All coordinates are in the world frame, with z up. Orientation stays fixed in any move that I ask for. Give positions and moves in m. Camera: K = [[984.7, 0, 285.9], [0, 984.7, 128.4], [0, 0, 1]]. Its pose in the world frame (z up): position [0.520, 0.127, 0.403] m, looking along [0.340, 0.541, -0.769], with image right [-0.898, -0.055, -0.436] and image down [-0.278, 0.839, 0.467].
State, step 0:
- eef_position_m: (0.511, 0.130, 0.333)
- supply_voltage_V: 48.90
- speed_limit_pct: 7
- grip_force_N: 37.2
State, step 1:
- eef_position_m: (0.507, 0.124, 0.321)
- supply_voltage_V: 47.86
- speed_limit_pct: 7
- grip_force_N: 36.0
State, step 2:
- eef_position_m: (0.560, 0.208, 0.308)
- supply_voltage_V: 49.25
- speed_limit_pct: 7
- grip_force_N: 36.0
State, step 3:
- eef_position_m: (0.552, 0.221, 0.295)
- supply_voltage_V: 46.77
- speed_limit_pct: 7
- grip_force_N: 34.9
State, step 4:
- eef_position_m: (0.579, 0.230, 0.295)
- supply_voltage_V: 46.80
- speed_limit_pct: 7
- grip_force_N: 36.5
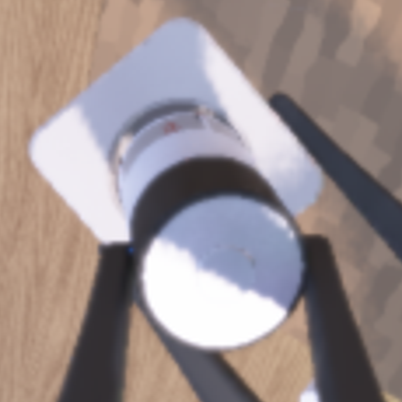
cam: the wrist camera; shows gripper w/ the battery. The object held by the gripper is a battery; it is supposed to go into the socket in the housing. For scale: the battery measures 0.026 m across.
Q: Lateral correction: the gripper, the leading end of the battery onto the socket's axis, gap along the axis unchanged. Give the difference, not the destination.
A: (0.001, 0.000, 0.000)

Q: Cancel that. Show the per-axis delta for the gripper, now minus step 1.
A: (0.072, 0.106, -0.026)
